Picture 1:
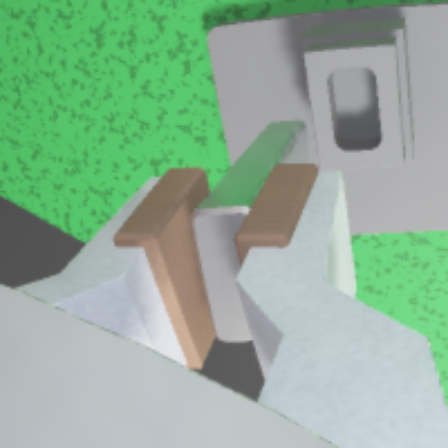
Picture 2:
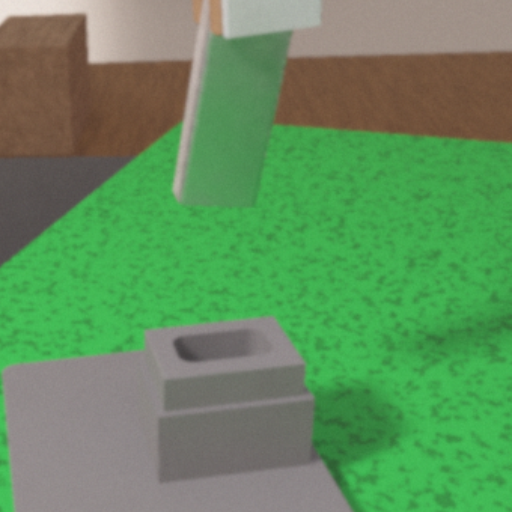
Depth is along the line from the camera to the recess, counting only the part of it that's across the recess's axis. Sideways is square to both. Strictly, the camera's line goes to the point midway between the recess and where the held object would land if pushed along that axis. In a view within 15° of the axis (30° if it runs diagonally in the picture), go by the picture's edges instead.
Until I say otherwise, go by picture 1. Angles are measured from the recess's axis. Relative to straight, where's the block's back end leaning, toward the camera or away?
It's leaning toward the camera.

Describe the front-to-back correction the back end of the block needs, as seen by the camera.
Leaning away from the camera

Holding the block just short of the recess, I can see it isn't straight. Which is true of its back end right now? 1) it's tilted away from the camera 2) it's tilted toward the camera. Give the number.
2

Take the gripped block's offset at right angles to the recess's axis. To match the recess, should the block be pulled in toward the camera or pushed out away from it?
Pulled in

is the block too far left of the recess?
yes

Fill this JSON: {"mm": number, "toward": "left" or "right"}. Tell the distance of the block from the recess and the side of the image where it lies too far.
{"mm": 8.8, "toward": "left"}
